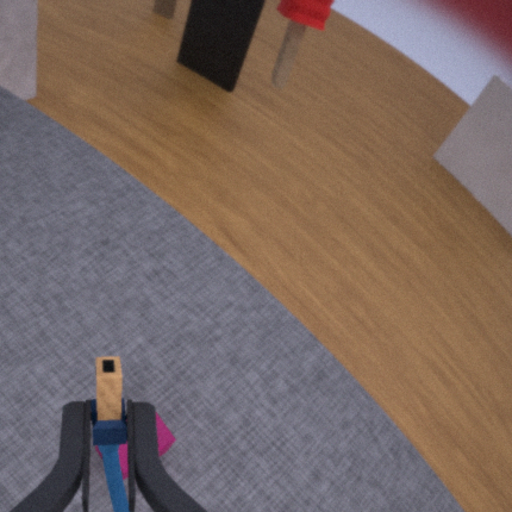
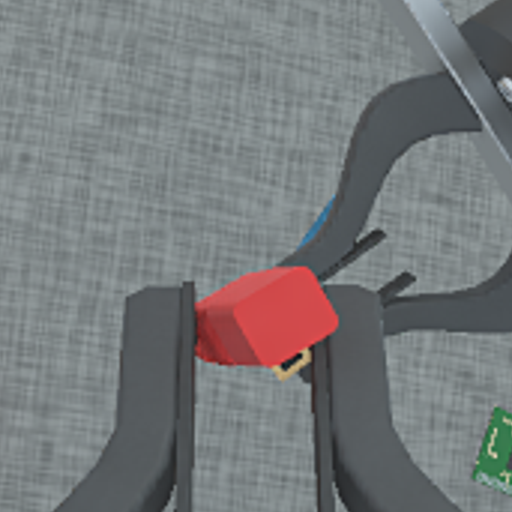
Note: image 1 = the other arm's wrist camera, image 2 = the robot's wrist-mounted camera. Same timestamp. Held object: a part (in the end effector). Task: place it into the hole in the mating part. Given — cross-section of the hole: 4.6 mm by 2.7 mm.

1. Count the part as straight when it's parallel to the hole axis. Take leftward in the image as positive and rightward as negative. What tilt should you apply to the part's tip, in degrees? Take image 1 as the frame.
-8°
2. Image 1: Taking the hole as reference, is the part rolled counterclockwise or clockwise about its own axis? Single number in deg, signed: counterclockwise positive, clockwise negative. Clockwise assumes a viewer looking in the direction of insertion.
-10
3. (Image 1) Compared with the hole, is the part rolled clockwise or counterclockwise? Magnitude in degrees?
10° clockwise
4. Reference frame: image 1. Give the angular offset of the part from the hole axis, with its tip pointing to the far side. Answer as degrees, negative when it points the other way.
12
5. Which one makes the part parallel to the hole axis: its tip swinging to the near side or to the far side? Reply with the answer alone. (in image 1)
Near side
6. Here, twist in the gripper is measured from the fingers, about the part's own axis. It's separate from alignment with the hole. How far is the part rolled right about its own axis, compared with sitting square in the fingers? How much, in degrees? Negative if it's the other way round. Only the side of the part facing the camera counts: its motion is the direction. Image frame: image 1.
30
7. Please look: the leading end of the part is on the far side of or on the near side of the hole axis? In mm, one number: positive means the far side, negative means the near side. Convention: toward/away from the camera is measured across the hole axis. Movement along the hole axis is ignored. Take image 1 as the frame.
5.8
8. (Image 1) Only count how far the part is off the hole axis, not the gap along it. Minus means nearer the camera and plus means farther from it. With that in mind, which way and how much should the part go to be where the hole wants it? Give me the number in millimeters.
-5.8 mm
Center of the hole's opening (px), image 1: (108, 365)
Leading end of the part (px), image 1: (276, 85)
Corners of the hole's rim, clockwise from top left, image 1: (102, 359), (113, 359), (114, 372), (103, 372)
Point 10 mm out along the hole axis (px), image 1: (108, 331)
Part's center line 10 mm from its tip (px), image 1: (293, 36)
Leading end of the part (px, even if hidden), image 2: (211, 317)
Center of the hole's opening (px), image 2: (289, 358)
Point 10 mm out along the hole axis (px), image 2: (296, 373)
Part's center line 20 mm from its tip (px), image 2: (244, 317)
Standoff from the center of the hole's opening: 65.0 mm
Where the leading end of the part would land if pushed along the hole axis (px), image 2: (192, 236)
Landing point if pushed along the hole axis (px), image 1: (226, 364)
